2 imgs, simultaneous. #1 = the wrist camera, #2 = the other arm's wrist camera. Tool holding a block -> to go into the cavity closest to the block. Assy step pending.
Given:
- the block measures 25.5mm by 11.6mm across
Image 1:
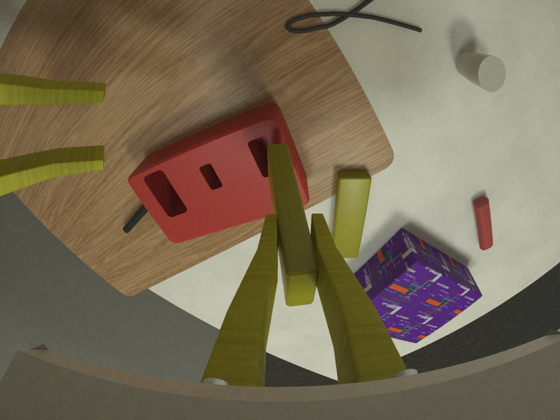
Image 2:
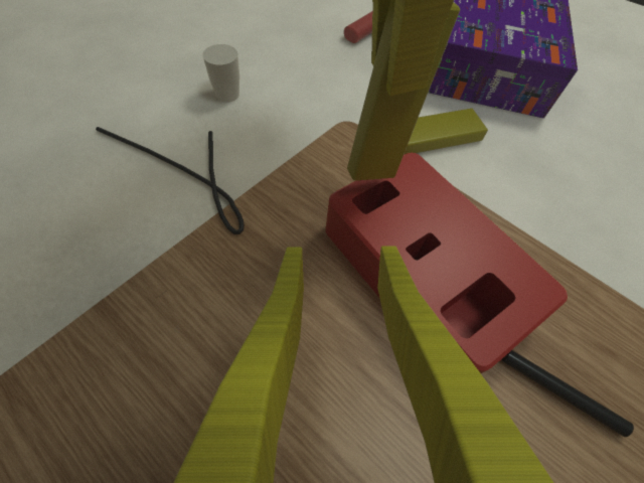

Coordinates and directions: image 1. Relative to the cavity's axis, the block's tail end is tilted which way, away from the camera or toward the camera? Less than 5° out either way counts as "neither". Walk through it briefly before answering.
Tip at (277, 161)
50 mm back along its center line: (289, 224)
If it were straight, that would be at (274, 213)
The difference has a component of 11.1 px away from the camera
At about 1.78 px/mm, that's 11.1 / 1.78 = 6.2 mm
Its tail end leans asin(6.2 / 50) = 7° that way, so its tip points toward the camera
Answer: Away
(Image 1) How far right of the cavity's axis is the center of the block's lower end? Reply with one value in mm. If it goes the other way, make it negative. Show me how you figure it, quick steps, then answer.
Tip at (277, 161), cavity at (264, 157)
Gap along the axis ≈ 10.9 mm
Pushed straight in, it lands at (277, 154)
Its miss has a component of 12.7 px right
Scale that way ≈ 1.62 px/mm
Offset = 12.7 / 1.62 = 7.8 mm
Answer: +7.8
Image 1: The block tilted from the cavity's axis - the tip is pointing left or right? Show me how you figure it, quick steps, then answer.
Tip at (277, 161)
50 mm back along its center line: (289, 224)
If it were straight, that would be at (274, 213)
The difference has a component of 16.1 px right
At about 2.25 px/mm, that's 16.1 / 2.25 = 7.2 mm
Its tail end leans asin(7.2 / 50) = 8° that way, so its tip points left
Answer: Left
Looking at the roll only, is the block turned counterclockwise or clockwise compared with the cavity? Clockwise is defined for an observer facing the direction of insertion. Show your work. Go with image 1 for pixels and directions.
Across its tip, its midline runs from (269, 162) to (285, 161)
Matched to the cavity, that would run from (269, 164) to (285, 159)
So it's rolled about 20° clockwise
Answer: Clockwise
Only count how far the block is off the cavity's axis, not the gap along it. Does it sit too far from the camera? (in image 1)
No.
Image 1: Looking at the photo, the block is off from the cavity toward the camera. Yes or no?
Yes
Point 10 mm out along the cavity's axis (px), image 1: (263, 164)
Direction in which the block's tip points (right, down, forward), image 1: [-0.11, -0.69, 0.71]
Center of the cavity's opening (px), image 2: (376, 196)
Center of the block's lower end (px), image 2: (370, 173)
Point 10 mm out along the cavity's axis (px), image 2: (379, 185)
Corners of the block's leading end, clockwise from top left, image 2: (347, 169), (386, 166), (393, 177), (353, 180)
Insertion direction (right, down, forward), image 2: [-0.06, 0.52, 0.85]
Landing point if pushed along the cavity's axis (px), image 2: (367, 186)
